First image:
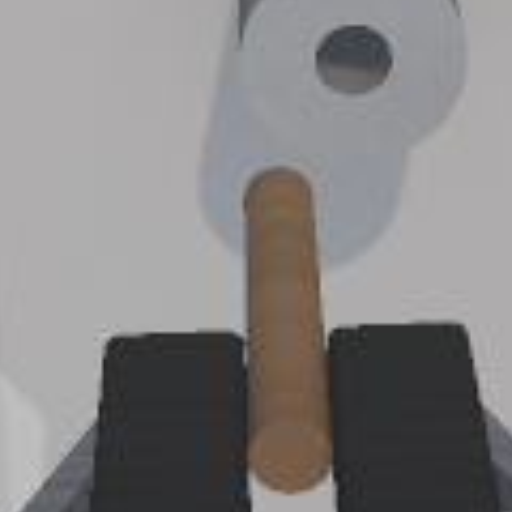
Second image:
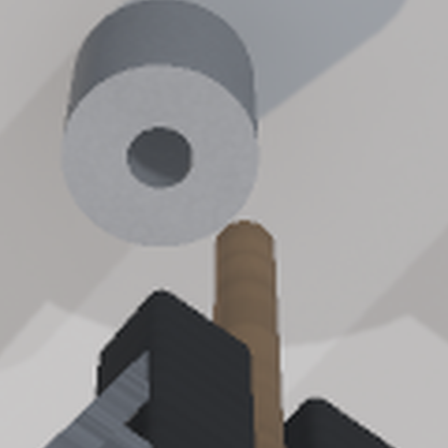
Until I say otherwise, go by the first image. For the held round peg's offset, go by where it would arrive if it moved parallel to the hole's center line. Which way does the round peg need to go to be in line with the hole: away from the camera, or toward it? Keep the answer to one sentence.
It needs to go toward the camera.

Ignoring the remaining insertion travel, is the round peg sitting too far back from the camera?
Yes.

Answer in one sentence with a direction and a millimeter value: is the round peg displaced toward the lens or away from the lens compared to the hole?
It is displaced 4 mm away from the lens.

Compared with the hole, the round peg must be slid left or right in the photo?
Right

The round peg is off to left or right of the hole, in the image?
Left

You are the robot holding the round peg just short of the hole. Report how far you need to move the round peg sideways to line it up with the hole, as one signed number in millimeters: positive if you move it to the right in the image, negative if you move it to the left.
+7 mm
